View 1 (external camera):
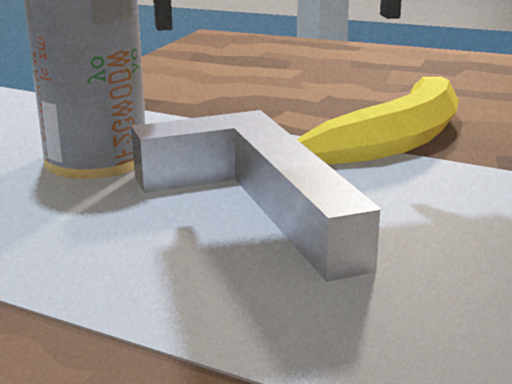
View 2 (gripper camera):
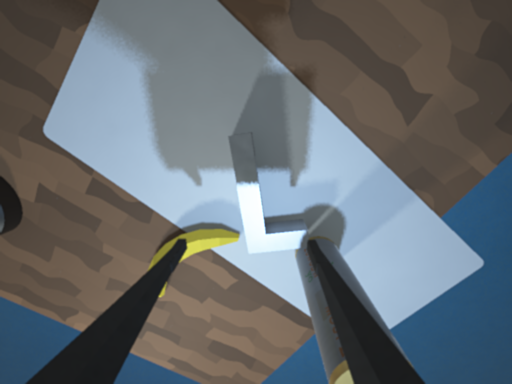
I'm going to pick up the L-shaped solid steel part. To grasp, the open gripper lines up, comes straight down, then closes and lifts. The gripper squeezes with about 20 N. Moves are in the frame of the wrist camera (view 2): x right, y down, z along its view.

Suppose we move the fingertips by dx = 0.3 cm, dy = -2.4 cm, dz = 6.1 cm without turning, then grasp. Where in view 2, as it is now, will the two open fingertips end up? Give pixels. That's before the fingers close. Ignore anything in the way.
(210, 206) and (295, 207)

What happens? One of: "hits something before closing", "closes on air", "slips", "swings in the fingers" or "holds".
holds
